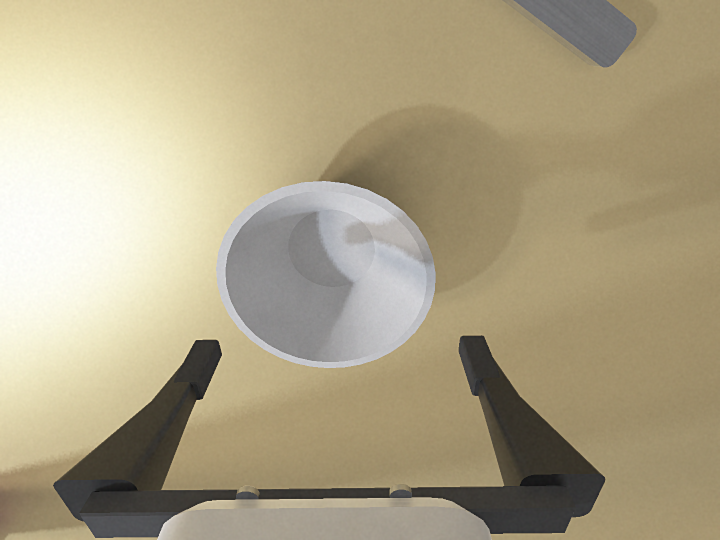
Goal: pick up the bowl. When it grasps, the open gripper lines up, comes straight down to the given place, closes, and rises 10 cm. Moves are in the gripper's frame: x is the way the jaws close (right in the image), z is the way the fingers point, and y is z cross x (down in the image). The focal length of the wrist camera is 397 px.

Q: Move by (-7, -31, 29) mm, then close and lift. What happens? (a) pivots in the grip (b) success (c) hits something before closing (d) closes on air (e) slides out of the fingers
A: b

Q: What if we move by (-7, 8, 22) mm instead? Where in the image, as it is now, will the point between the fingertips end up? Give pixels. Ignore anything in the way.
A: (327, 326)

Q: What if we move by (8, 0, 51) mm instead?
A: (359, 275)

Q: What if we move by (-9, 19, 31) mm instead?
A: (324, 333)

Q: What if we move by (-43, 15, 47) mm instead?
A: (259, 306)

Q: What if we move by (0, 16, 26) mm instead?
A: (343, 335)

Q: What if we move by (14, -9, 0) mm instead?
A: (376, 325)

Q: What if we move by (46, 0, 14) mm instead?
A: (454, 320)

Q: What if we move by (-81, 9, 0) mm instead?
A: (131, 365)
